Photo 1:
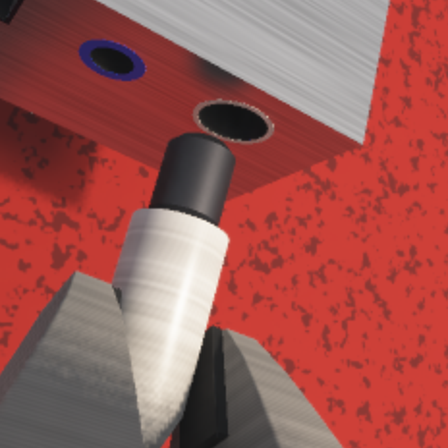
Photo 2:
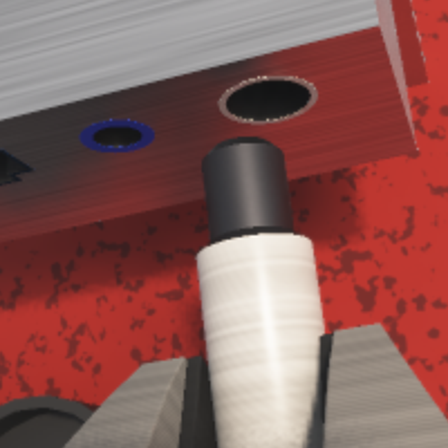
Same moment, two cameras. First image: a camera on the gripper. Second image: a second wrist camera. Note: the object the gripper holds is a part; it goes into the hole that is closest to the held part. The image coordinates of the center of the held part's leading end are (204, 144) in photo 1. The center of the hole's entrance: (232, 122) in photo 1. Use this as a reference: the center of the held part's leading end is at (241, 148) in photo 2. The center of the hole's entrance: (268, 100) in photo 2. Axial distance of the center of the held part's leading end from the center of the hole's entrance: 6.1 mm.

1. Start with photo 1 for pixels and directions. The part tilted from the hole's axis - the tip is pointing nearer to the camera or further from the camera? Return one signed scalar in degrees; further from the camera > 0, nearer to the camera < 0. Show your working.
Tip at (204, 144)
30 mm back along its center line: (150, 333)
If it were straight, that would be at (154, 332)
The difference has a component of 1.6 px further from the camera
At about 1.38 px/mm, that's 1.6 / 1.38 = 1.2 mm
Its tail end leans asin(1.2 / 30) = 2° that way, so its tip points nearer to the camera
Final answer: -2
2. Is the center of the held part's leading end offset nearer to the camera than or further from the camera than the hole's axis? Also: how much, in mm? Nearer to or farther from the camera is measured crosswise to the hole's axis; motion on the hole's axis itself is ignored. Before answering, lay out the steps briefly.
Photo 1: tip at (204, 144), hole at (232, 122)
Photo 2: tip at (241, 148), hole at (268, 100)
Let g be the gap along the axis, d the offset away from photo 1's camera, and s the offset to the right in photo 1
s ≈ -3.5 mm
In photo 1 it looks 4.2 mm out along the axis: 0.88 g + 0.47 d + 0.01 s = 4.2
In photo 2 it looks -4.3 mm across the axis (right is positive): 0.62 d + 0.79 s = -4.3
Solving: g = 6.1 mm, d = -2.5 mm
Final answer: nearer, 2.5 mm
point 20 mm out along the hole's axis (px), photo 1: (203, 238)
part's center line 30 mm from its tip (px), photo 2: (270, 377)
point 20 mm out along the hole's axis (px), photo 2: (286, 244)
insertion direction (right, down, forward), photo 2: [-0.12, -0.95, 0.28]
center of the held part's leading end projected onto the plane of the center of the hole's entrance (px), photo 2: (236, 105)
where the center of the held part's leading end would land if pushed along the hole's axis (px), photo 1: (213, 109)
